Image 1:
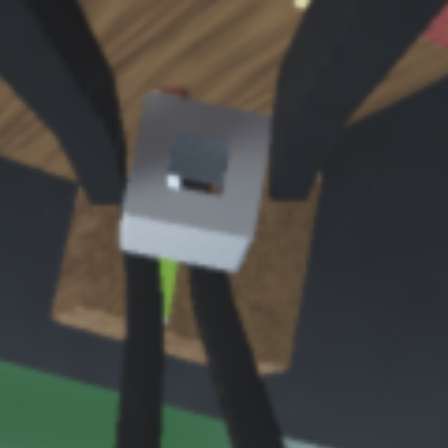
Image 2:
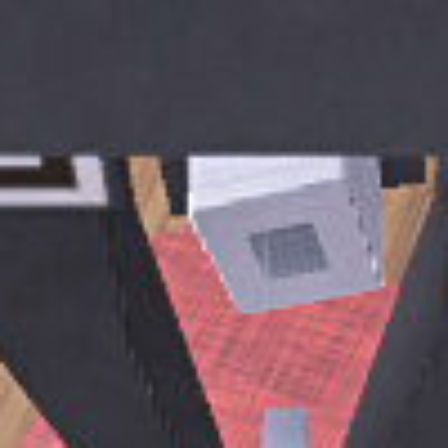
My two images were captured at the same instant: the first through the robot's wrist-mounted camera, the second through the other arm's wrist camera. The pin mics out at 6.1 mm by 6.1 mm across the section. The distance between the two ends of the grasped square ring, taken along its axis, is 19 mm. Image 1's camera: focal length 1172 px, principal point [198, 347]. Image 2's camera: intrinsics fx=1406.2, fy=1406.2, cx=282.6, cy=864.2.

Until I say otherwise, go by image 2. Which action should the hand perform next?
Twist the grasped square ring 10.9° anticlockwise, as seen from its rear end. Move the grasped square ring 23 mm away from the viewer. Then guide it straight on.
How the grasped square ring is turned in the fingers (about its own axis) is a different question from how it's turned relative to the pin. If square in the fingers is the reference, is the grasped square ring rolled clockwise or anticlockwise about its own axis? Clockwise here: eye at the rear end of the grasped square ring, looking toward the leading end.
Clockwise
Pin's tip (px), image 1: [171, 100]
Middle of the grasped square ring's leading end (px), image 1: [189, 204]
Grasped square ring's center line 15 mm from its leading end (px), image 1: [196, 174]
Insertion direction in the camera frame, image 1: [-0.07, 0.21, 0.98]
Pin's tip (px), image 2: [287, 413]
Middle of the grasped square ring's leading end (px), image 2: [288, 252]
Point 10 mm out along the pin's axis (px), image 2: [288, 354]
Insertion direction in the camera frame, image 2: [-0.01, 0.95, -0.30]
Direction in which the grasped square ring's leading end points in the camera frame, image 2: [-0.02, 0.96, -0.29]
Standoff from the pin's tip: 8 mm
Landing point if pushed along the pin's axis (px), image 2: [287, 305]
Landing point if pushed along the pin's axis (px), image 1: [187, 219]
